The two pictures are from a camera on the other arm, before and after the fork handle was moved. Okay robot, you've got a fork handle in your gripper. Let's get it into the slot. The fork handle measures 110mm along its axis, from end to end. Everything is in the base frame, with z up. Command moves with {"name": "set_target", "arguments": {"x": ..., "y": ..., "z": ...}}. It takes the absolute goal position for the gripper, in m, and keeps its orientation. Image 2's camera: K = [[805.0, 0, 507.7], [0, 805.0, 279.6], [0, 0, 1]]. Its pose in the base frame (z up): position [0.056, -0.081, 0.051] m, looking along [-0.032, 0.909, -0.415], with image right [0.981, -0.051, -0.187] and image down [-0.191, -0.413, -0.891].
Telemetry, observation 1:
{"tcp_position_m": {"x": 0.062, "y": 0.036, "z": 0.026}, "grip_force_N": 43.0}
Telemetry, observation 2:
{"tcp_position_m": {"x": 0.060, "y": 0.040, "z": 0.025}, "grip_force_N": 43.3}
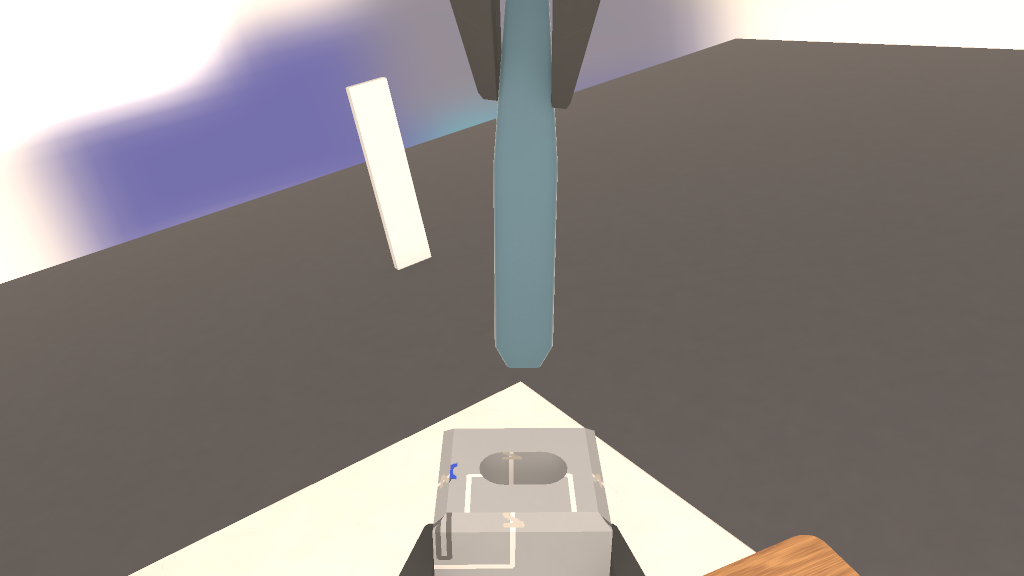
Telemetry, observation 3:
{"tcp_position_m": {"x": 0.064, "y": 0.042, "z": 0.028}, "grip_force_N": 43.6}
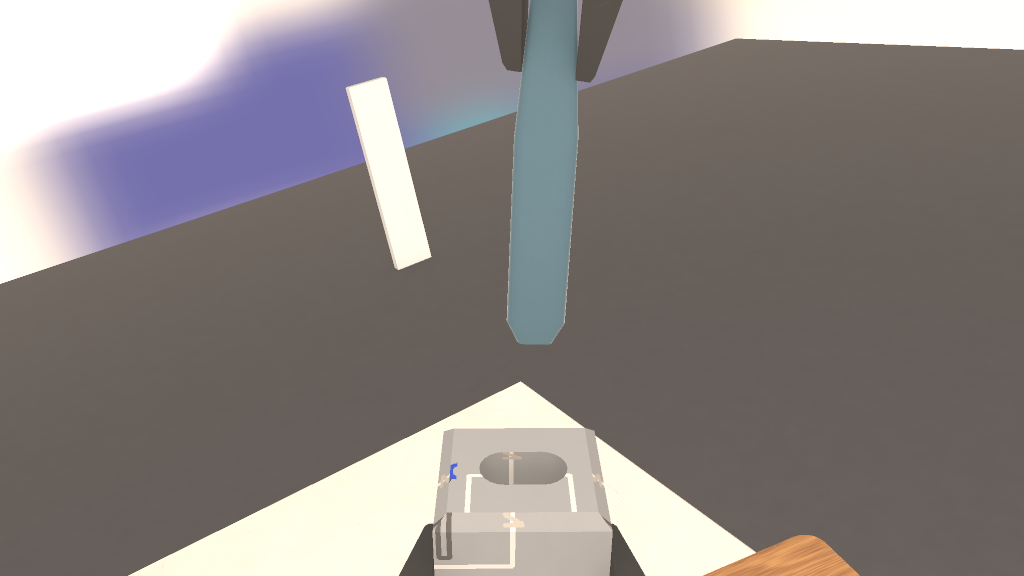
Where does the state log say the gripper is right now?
{"x": 0.064, "y": 0.042, "z": 0.028}
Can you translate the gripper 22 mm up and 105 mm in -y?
{"name": "set_target", "arguments": {"x": 0.064, "y": -0.063, "z": 0.050}}
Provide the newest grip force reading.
43.6 N
